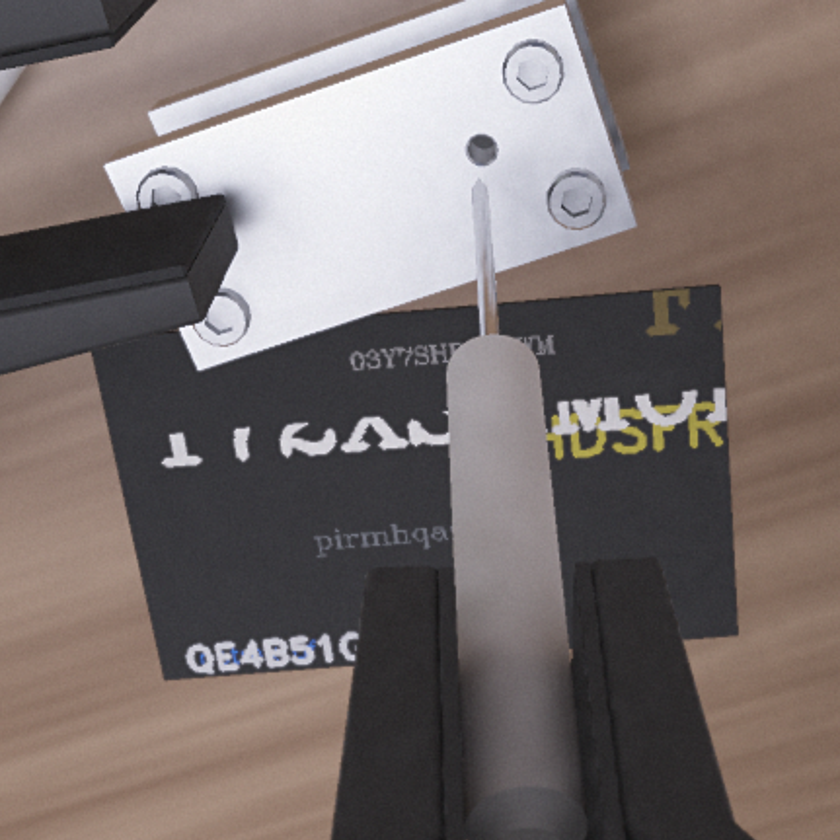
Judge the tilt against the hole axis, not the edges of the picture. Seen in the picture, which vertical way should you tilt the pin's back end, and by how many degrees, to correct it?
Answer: Up, 13°
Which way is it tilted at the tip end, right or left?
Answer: left
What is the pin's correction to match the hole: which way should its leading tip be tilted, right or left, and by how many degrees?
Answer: Right, 4 degrees
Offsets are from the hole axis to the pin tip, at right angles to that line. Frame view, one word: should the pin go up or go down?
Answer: up
